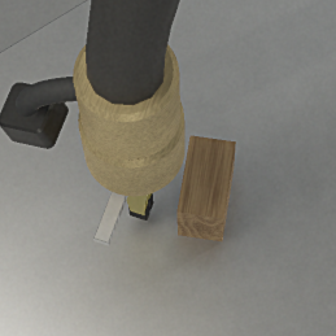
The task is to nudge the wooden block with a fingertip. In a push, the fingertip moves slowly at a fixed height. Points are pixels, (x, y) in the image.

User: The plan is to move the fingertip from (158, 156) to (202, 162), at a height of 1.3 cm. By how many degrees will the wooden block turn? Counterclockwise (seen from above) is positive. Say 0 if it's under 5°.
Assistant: -24
